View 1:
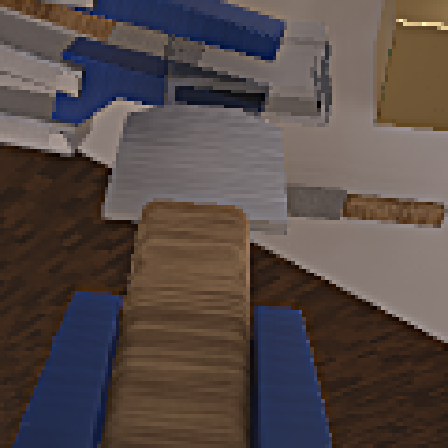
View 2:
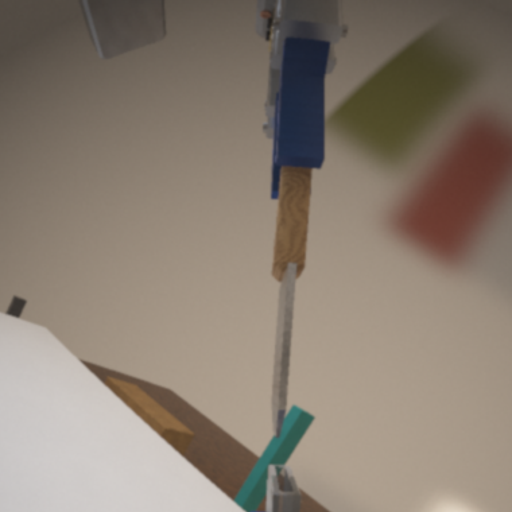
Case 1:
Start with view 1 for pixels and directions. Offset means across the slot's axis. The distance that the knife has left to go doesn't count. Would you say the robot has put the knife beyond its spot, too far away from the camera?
No

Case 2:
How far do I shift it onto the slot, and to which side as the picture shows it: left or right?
8.2 mm to the right

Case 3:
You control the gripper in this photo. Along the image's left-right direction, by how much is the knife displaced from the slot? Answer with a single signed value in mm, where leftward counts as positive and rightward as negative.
+8.2 mm

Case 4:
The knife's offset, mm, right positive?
-8.2 mm
